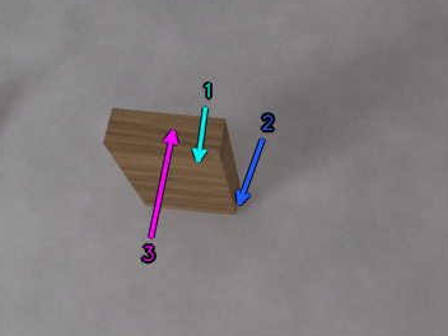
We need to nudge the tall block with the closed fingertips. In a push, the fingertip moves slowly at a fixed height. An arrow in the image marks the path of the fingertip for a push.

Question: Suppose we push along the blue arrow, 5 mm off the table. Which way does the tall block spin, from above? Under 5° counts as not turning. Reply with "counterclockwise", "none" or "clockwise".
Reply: clockwise
